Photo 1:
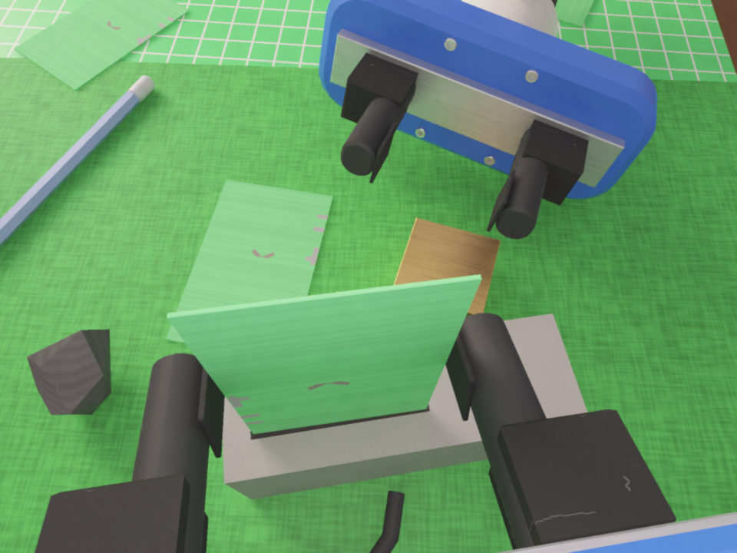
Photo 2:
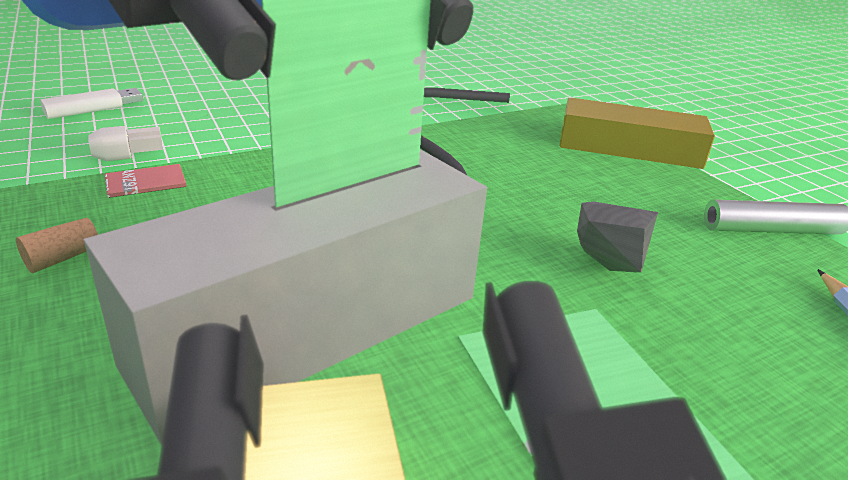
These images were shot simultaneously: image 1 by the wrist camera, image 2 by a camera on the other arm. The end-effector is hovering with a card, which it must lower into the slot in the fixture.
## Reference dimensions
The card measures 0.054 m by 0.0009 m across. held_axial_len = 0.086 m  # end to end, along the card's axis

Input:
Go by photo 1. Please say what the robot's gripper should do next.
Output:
It's lined up and straight, so push it straight in.
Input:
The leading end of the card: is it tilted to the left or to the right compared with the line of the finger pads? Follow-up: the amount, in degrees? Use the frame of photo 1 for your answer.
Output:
0°
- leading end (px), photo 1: [340, 420]
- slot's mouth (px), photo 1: [341, 420]
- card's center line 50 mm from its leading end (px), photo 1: [335, 366]
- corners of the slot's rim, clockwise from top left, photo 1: [250, 430], [428, 401], [430, 411], [250, 440]
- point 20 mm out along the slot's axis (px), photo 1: [338, 403]
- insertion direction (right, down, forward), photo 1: [-0.01, 0.47, 0.88]
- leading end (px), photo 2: [352, 184]
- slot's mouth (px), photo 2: [351, 185]
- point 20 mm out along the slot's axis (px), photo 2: [352, 126]
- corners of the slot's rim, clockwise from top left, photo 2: [270, 206], [416, 163], [422, 166], [275, 211]
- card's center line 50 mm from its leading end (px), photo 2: [353, 25]
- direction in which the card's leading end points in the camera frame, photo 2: [-0.06, 0.84, 0.54]
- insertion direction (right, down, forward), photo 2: [-0.06, 0.85, 0.53]
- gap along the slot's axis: 0 mm
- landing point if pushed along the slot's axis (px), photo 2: [352, 185]
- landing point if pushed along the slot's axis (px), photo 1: [340, 420]
